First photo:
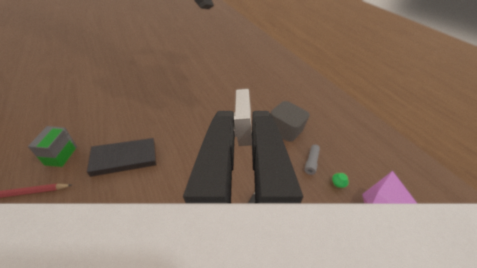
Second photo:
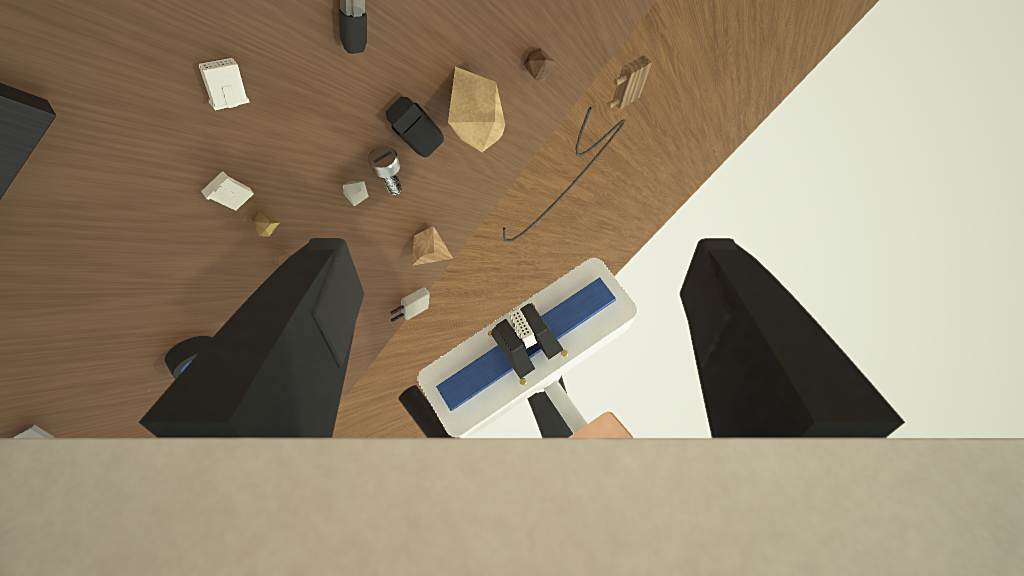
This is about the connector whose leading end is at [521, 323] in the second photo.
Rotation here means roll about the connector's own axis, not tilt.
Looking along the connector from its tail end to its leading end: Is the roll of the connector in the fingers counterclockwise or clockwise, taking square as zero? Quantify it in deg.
counterclockwise, 5°
